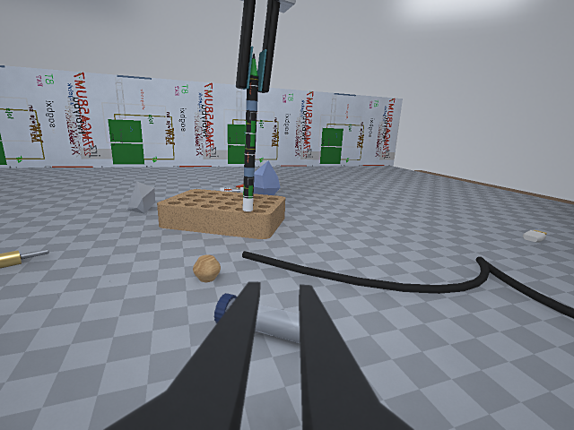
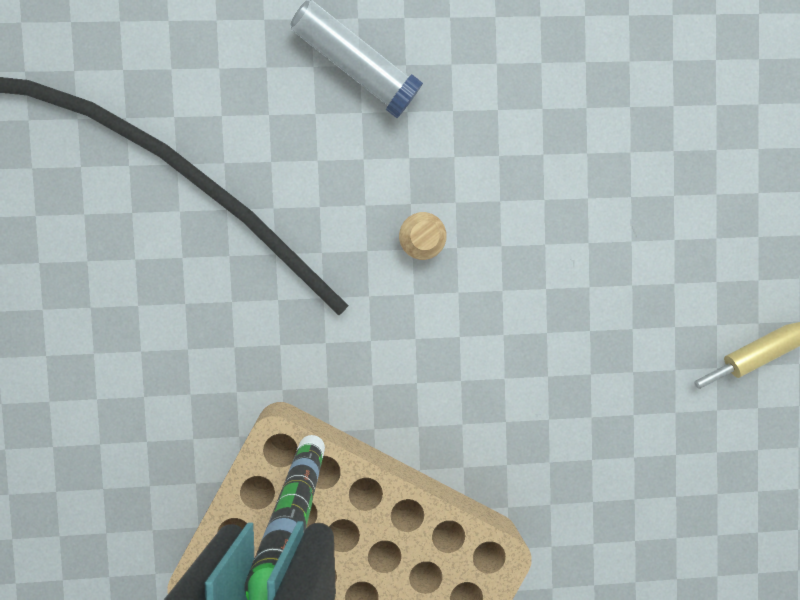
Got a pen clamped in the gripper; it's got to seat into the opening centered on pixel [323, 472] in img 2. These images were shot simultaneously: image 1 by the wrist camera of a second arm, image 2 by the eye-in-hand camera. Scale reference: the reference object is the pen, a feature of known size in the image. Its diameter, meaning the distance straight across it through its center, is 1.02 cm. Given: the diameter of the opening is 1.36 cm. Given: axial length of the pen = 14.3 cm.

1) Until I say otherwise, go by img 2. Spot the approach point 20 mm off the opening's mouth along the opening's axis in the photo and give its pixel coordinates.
(321, 489)

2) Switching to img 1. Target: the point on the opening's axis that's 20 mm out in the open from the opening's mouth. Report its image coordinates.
(241, 190)

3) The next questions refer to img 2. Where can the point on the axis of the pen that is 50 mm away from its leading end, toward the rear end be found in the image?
(300, 484)

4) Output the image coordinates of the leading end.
(311, 447)

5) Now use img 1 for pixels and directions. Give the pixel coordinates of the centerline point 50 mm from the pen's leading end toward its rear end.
(249, 161)

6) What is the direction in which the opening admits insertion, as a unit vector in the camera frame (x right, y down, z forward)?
[-0.04, 0.96, 0.28]

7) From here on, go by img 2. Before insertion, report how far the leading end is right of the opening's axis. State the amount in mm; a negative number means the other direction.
-5.9

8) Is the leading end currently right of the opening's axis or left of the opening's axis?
left

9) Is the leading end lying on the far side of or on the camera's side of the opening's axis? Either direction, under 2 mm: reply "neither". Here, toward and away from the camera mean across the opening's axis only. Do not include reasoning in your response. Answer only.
camera's side

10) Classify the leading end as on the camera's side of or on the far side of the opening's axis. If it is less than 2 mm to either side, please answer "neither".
camera's side

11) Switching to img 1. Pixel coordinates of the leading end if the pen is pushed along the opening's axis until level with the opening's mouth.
(247, 211)

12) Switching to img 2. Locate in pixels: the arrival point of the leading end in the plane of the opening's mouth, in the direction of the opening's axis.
(312, 446)

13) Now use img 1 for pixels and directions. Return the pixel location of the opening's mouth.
(241, 209)

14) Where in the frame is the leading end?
(247, 210)

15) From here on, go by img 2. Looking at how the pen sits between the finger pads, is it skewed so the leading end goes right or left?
left

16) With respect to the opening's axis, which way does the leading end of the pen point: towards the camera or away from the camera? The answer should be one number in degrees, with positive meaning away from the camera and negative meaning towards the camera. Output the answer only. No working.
2

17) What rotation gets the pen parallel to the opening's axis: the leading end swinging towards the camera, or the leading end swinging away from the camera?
towards

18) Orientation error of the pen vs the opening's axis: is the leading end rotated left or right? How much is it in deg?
right, 2 degrees

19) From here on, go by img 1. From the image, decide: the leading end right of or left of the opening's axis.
right
